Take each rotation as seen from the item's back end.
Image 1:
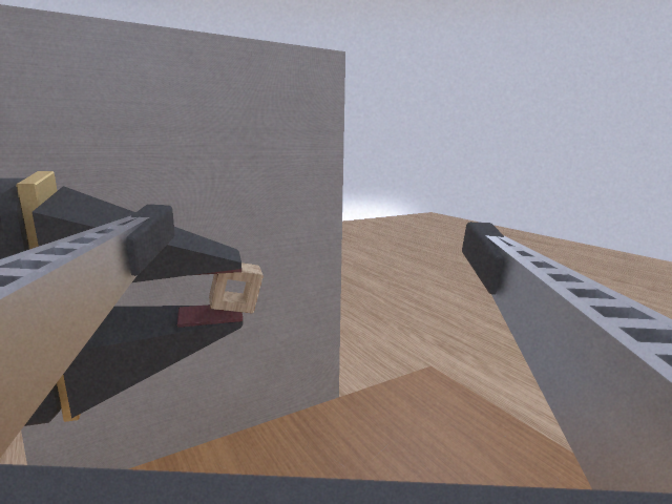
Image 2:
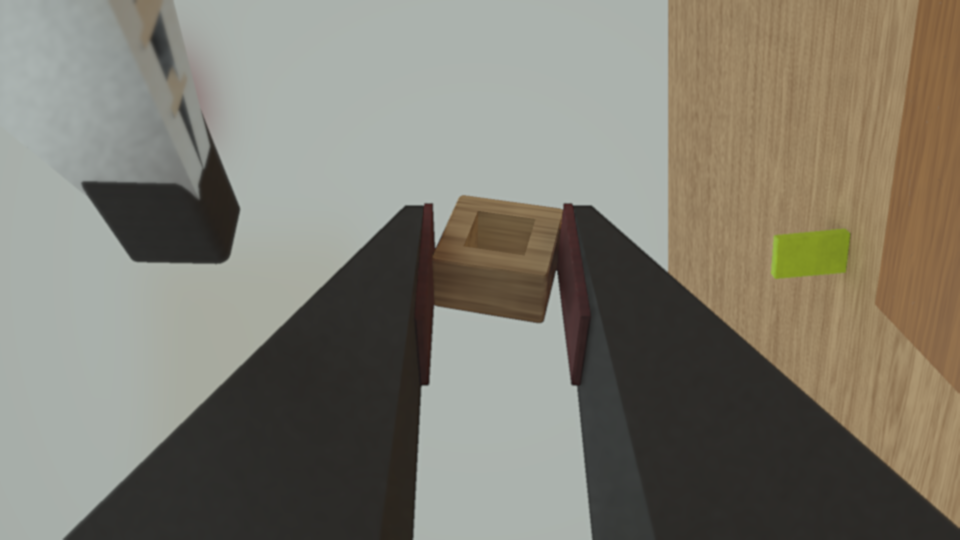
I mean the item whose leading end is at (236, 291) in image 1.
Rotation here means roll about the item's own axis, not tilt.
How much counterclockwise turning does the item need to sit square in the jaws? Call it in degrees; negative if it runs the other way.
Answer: -14
